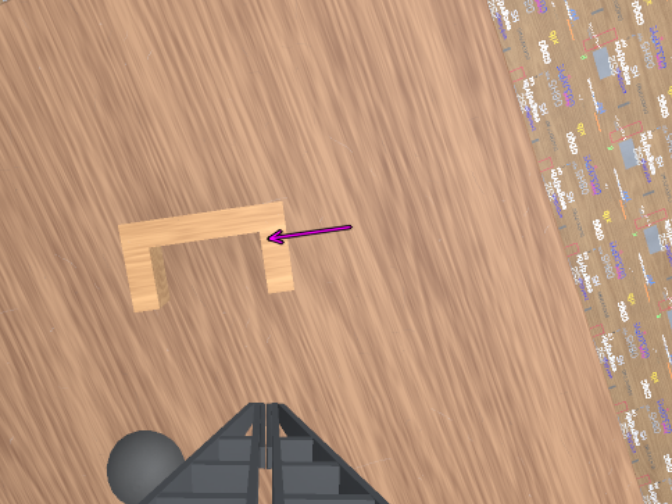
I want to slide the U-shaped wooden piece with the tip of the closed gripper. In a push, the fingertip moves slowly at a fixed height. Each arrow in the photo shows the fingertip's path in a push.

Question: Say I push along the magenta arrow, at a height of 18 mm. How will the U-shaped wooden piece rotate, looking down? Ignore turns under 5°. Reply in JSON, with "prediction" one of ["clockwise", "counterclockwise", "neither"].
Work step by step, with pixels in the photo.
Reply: The push goes from [350, 227] to [270, 238].
In the photo, it goes mostly left.
The center of mass is at [208, 244].
The push's line passes through the center of mass.
Pushing left, through the center of mass, slides it with almost no turn.
Answer: {"prediction": "neither"}
